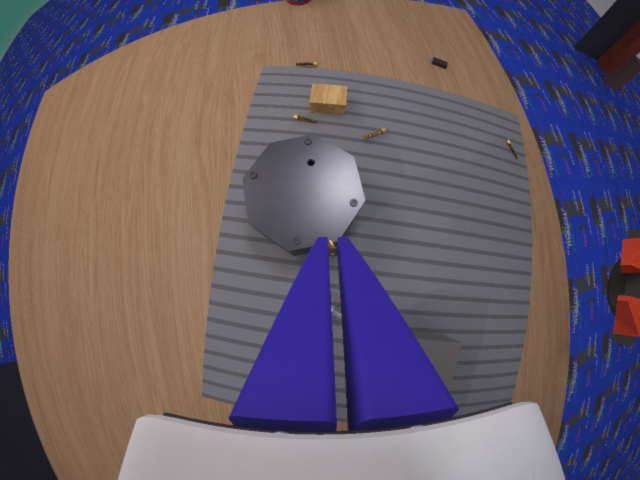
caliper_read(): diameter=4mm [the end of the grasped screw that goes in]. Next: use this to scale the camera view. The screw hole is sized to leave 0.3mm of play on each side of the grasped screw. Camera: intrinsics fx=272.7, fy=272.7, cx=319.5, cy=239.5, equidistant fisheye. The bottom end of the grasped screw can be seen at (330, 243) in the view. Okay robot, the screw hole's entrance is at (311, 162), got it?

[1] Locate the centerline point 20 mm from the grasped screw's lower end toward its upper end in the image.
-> (332, 250)

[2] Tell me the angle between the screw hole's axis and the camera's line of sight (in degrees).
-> 24.9 degrees

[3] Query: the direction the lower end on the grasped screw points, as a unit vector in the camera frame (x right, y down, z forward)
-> [-0.01, -0.22, 0.98]

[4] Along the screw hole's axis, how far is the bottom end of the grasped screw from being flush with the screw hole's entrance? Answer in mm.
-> 2.5 mm

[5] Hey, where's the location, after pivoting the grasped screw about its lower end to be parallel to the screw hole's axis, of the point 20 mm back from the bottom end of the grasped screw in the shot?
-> (332, 238)

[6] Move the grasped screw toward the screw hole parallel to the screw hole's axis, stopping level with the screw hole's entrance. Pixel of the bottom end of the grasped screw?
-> (330, 243)

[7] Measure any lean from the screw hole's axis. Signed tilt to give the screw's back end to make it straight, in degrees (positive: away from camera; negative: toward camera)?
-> +21.3°

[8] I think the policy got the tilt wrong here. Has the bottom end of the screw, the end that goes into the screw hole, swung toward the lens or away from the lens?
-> away

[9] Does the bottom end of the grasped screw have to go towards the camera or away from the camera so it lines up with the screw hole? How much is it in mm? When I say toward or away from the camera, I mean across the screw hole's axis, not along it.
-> away, 60.4 mm

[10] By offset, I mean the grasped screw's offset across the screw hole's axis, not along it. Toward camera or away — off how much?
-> 60.4 mm toward the camera.

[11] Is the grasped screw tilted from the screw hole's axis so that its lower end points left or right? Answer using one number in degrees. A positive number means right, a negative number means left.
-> -0.9
